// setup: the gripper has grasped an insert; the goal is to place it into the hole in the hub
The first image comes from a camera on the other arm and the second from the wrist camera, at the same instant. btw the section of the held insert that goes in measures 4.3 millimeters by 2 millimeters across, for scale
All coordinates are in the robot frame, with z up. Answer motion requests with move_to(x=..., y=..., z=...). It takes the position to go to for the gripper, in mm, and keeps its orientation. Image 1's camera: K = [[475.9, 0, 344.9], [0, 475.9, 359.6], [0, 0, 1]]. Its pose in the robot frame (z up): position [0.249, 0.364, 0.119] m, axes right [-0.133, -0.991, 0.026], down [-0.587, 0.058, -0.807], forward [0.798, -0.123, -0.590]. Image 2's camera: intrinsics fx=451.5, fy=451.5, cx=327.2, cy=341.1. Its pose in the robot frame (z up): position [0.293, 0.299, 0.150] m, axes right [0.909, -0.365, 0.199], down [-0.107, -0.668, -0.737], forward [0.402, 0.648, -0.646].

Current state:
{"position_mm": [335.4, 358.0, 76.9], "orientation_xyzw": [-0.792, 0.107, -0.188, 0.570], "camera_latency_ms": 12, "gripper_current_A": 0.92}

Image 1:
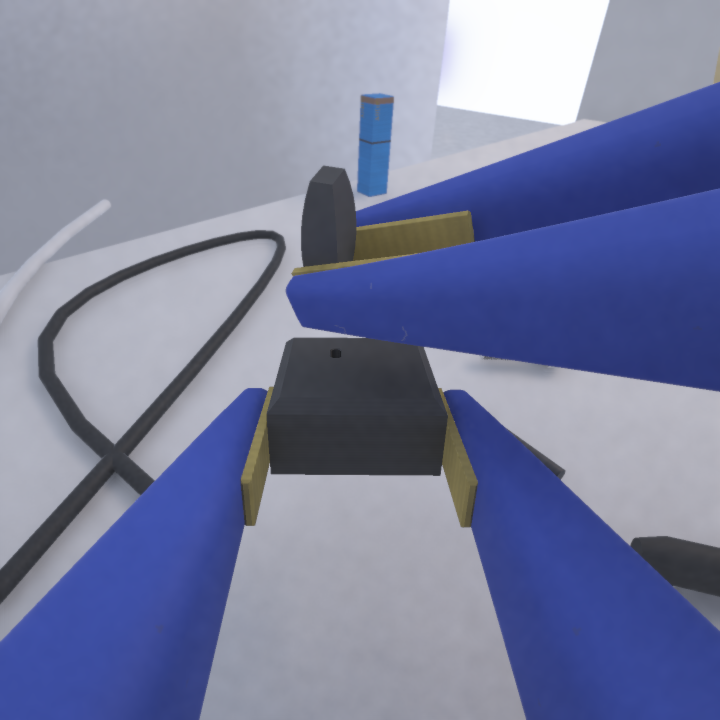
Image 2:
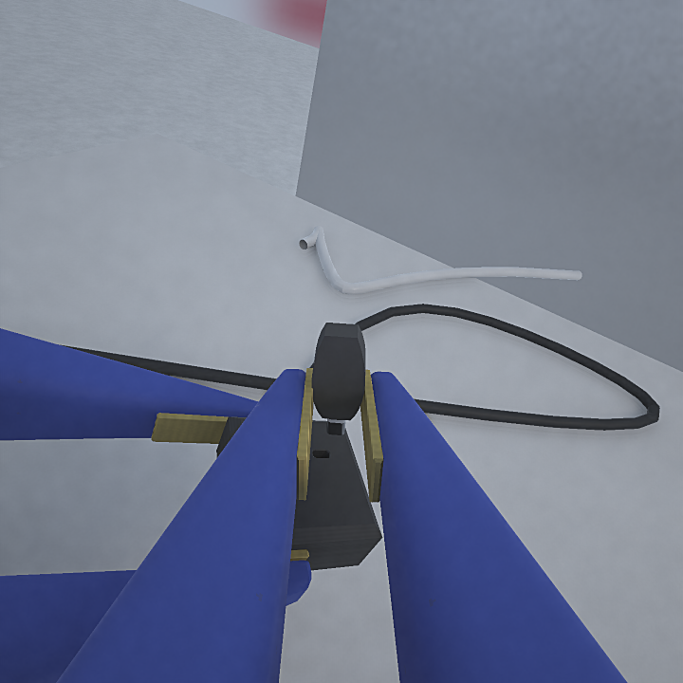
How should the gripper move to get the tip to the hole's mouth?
move_to(x=332.9, y=357.4, z=69.7)
